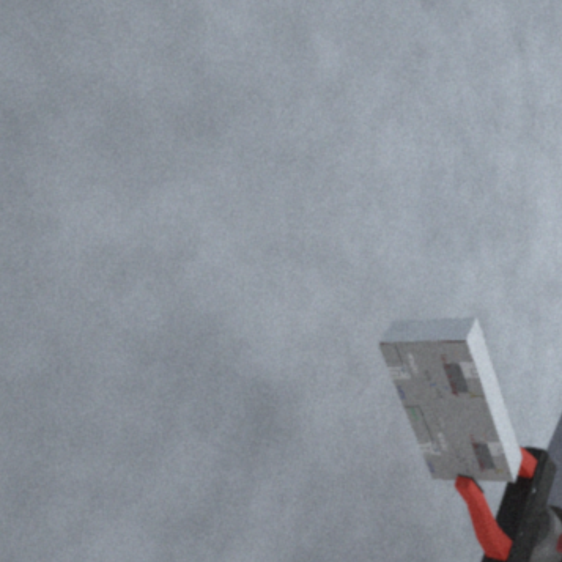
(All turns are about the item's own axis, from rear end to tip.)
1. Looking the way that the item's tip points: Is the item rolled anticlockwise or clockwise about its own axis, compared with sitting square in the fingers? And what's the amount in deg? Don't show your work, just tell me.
10° clockwise
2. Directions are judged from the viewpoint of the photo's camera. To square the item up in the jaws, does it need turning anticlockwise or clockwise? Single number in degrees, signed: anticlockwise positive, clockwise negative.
-10
